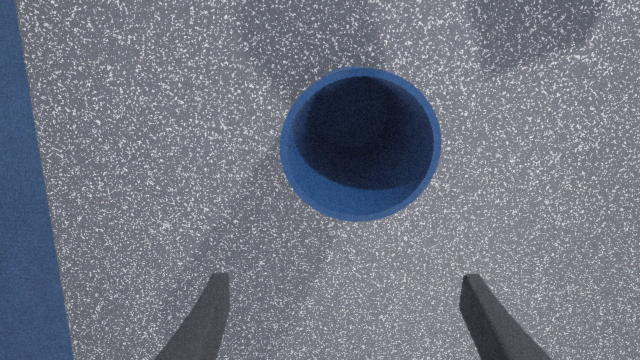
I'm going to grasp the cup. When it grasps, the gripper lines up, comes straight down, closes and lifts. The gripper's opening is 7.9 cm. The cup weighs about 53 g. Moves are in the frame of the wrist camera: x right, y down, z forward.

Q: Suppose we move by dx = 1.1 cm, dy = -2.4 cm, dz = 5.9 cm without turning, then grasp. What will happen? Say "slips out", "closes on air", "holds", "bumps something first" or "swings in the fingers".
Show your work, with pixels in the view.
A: Open fingertips: (276, 209) and (446, 210)
Their height above the table: 8.4 cm
Way in: clear.
Between the pads: nothing. They close 0.9 cm short of it.
Answer: closes on air

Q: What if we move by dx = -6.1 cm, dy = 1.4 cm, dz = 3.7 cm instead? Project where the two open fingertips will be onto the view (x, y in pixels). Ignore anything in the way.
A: (101, 303) and (290, 304)

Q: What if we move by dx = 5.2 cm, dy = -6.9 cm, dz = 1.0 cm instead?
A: (378, 93) and (596, 95)

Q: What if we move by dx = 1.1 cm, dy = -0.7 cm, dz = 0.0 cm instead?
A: (262, 270) and (494, 271)

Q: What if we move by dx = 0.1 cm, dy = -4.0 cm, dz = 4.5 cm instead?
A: (252, 174) and (433, 176)

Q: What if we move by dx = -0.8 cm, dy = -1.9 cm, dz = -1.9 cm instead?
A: (191, 242) and (453, 243)

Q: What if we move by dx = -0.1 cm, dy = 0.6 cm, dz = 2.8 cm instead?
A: (240, 289) and (438, 290)

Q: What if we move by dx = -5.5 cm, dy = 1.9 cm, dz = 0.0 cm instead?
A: (69, 346) and (301, 347)
